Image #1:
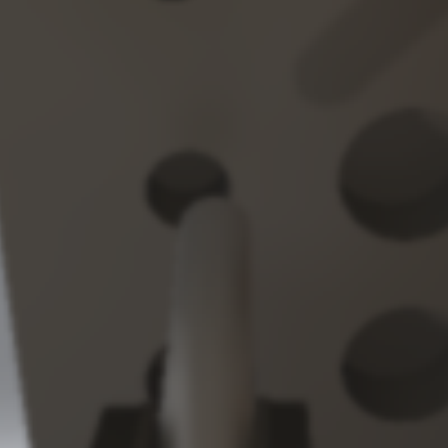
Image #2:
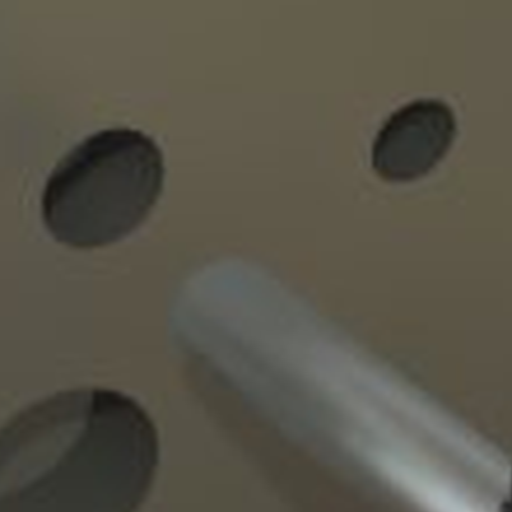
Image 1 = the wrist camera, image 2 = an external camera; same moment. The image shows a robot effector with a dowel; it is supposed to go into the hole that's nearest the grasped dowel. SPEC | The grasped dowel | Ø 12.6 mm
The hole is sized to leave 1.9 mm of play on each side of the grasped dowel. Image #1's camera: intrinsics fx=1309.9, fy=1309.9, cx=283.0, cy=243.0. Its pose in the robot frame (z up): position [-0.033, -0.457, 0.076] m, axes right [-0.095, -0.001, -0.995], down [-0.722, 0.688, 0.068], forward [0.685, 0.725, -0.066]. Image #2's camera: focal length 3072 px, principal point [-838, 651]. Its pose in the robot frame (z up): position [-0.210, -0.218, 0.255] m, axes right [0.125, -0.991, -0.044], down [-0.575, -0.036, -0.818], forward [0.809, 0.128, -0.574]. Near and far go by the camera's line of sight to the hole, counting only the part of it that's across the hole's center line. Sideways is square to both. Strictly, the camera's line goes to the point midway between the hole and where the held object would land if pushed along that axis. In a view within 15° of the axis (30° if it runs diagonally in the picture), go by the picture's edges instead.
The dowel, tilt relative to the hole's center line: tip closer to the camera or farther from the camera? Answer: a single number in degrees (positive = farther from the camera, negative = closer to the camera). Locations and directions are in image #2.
+2
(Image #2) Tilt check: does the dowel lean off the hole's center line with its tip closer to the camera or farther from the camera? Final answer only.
farther
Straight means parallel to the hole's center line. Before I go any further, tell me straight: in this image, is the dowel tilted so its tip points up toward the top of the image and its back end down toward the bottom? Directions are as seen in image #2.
No
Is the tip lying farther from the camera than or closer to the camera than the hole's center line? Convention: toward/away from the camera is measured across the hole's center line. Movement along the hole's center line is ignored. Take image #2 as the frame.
farther
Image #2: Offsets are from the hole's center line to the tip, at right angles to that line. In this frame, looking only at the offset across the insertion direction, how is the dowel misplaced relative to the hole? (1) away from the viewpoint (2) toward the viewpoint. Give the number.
1
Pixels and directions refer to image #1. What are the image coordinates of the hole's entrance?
[188, 190]
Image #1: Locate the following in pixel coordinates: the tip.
[216, 230]
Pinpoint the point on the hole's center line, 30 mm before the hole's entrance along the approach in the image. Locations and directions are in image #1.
[192, 261]
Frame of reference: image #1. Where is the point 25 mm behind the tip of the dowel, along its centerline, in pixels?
[213, 299]
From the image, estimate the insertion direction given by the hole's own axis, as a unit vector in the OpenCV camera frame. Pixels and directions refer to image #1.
[-0.09, -0.44, 0.90]
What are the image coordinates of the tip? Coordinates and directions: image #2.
[218, 307]
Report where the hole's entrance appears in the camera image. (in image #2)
[102, 189]
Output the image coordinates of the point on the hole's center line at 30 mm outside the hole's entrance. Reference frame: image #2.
[224, 299]
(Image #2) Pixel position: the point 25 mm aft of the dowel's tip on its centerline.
[333, 398]
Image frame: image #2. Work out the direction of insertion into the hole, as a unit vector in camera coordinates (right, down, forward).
[-0.23, -0.55, 0.80]
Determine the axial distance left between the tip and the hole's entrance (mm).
25
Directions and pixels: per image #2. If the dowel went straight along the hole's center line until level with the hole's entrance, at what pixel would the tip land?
[119, 217]
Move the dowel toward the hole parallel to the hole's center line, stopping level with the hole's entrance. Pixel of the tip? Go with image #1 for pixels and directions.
[210, 175]
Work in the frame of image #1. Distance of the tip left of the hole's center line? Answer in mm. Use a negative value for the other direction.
-4
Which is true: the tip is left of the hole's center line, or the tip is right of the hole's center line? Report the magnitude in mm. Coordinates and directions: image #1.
4 mm right
